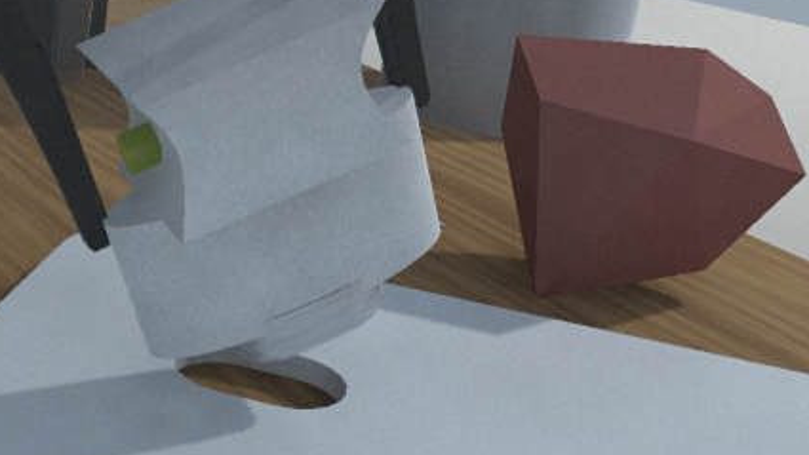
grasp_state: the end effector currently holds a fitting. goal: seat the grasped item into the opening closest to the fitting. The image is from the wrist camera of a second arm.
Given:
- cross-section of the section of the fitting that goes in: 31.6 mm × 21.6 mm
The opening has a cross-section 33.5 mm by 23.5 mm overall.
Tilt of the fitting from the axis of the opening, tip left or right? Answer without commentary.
right
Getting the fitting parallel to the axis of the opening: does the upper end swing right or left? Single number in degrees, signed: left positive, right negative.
-22
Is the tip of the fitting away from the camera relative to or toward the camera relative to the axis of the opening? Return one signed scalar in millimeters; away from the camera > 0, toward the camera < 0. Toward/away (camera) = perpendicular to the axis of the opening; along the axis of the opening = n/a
-0.5
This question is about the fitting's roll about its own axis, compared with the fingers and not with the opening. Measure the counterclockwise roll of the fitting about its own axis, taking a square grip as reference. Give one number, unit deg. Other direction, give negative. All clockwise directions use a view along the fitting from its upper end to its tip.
0
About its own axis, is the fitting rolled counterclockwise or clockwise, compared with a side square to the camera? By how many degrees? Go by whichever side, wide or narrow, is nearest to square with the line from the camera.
15 degrees counterclockwise
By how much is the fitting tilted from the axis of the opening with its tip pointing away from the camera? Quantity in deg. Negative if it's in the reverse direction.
12
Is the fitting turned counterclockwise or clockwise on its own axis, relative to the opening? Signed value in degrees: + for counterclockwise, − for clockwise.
35
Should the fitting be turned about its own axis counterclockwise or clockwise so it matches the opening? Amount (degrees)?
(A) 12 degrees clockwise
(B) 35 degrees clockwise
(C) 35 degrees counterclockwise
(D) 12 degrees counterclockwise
B
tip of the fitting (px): (301, 318)
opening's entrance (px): (259, 372)
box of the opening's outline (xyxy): [174, 339, 346, 408]
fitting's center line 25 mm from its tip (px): (270, 205)
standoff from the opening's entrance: 13.0 mm
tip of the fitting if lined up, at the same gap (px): (271, 311)
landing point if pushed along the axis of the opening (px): (288, 379)
